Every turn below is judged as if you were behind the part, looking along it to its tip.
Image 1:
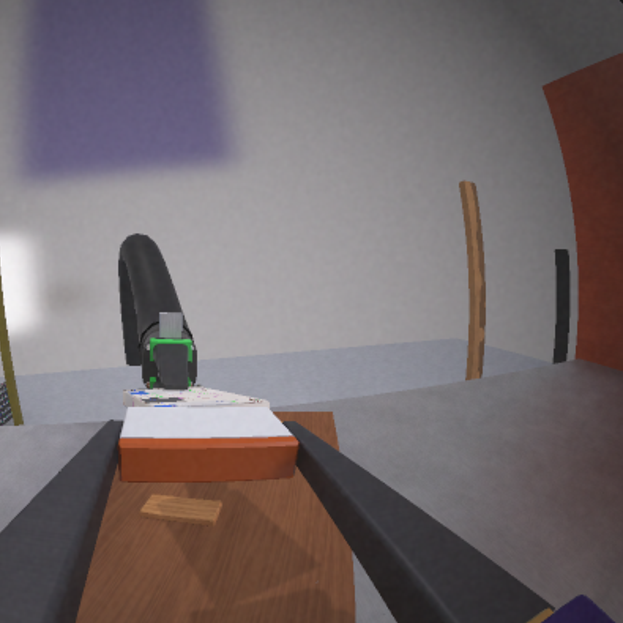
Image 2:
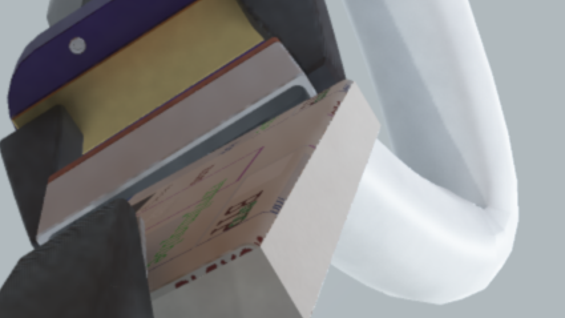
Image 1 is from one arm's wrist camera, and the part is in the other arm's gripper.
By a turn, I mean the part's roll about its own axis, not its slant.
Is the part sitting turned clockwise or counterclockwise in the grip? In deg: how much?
1° counterclockwise
